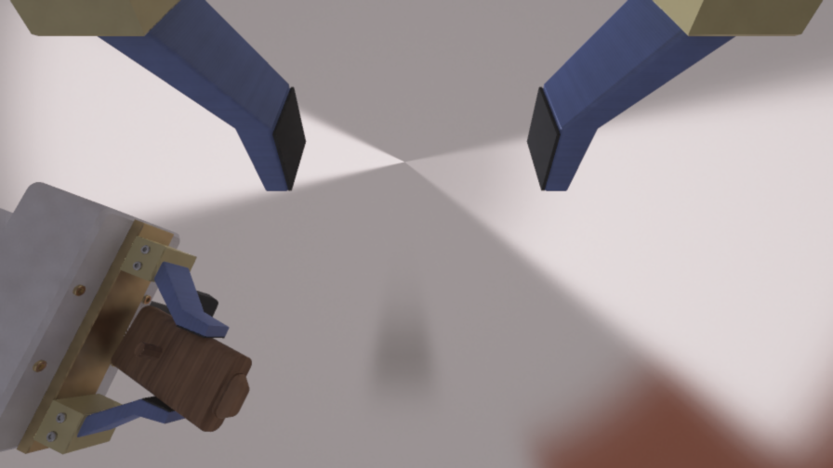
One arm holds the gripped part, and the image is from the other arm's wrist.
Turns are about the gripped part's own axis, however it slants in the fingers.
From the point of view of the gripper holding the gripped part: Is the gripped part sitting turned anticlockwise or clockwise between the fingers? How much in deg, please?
anticlockwise, 6°
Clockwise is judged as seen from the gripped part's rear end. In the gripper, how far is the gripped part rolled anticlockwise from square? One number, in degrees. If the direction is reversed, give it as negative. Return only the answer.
6
